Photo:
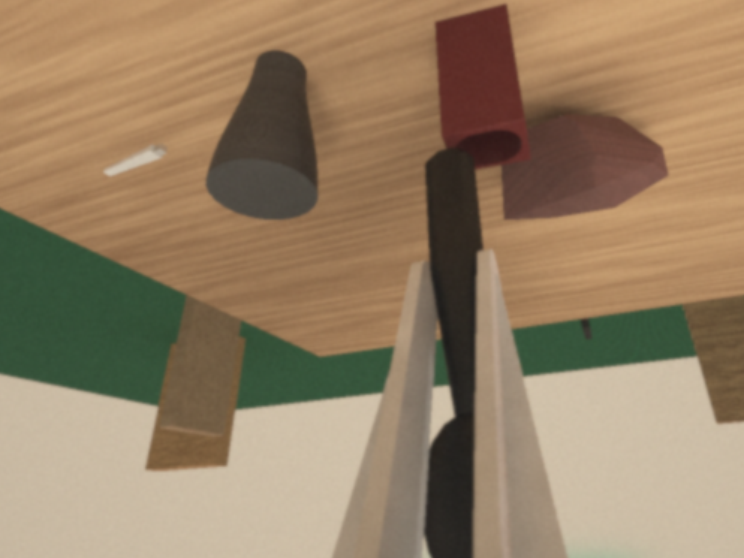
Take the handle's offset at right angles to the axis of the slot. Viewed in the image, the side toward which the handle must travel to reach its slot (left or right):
Right
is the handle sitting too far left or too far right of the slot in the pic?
too far left
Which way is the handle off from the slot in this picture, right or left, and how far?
Left, 13.6 mm
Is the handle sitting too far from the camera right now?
No
